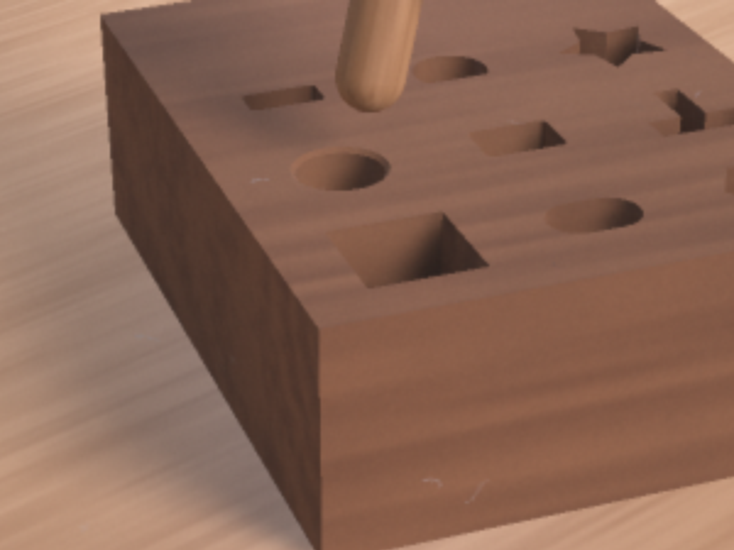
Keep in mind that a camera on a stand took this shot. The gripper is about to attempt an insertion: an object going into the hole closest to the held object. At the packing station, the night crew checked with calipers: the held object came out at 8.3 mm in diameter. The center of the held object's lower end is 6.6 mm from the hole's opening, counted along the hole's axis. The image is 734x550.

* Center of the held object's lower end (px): (363, 111)
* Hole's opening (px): (340, 168)
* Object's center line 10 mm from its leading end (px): (380, 25)
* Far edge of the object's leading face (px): (362, 108)
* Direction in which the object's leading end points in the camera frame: [-0.18, 0.91, 0.36]
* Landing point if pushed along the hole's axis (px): (363, 163)
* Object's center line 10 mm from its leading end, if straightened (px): (363, 29)
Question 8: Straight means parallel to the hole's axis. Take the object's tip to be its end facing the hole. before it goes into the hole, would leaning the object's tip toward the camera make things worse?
yes
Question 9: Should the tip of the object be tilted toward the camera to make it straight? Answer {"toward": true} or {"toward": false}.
{"toward": false}
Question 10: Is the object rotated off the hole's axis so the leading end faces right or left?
Left
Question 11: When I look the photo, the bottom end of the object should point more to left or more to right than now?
right
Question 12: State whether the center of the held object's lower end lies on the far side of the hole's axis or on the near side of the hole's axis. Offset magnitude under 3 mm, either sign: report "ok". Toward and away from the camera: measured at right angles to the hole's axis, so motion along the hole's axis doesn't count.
ok
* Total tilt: 19 degrees
